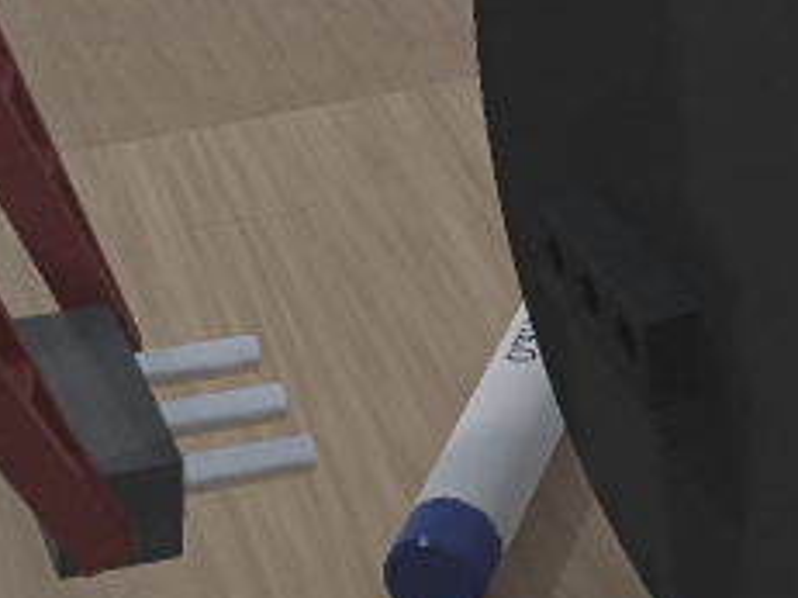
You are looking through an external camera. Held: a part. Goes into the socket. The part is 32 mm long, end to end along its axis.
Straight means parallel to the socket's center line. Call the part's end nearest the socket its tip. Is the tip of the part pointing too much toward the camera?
No

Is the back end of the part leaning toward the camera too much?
Yes

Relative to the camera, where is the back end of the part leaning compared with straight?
Toward the camera

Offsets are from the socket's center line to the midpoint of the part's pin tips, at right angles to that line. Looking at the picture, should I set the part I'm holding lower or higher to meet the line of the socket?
higher

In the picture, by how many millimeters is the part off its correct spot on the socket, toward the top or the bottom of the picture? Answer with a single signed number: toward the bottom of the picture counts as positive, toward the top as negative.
+2.4 mm

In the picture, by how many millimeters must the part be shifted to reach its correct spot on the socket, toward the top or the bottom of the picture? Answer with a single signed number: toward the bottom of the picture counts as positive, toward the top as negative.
-2.4 mm

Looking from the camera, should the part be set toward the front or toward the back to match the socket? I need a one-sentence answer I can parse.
It should be set toward the back.

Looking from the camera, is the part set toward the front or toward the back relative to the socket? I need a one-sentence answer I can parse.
It is set toward the front.

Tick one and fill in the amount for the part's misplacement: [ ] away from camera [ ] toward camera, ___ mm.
Toward camera, 6.2 mm

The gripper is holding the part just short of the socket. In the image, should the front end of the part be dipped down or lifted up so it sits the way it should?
up
